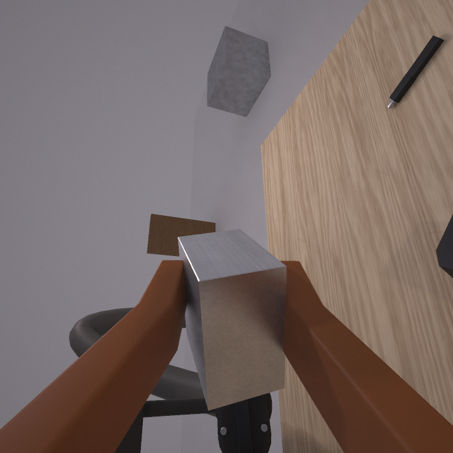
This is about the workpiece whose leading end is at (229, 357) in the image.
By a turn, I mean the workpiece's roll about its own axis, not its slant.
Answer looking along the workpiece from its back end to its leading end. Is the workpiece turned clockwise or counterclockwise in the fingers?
counterclockwise
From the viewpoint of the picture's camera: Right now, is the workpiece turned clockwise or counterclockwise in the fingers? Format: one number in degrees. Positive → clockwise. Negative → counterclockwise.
-18
